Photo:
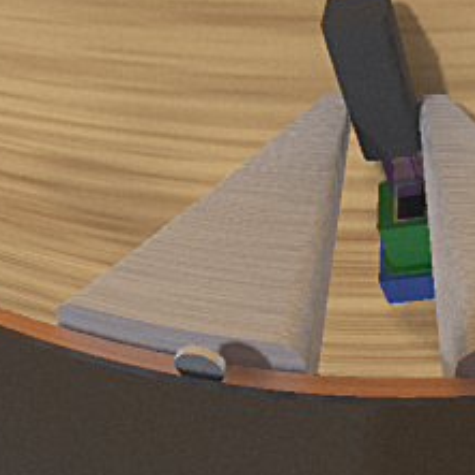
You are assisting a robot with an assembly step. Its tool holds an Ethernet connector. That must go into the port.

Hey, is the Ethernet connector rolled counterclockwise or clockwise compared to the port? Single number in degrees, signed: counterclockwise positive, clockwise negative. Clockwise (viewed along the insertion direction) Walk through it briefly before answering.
Across its leading end, its midline runs from (389, 183) to (424, 178)
Matched to the port, that would run from (389, 183) to (424, 178)
So it's rolled about 0°
Answer: 0
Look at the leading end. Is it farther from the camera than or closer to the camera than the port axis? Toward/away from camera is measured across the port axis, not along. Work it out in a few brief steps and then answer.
Leading end at (406, 180), port at (410, 201)
Gap along the axis ≈ 4.4 mm
Pushed straight in, it lands at (410, 191)
Its miss has a component of 8.8 px farther from the camera
Scale that way ≈ 2.74 px/mm
Offset = 8.8 / 2.74 = 3.2 mm
Answer: Farther
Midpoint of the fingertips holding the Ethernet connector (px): (386, 100)
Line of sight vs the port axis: 44 deg
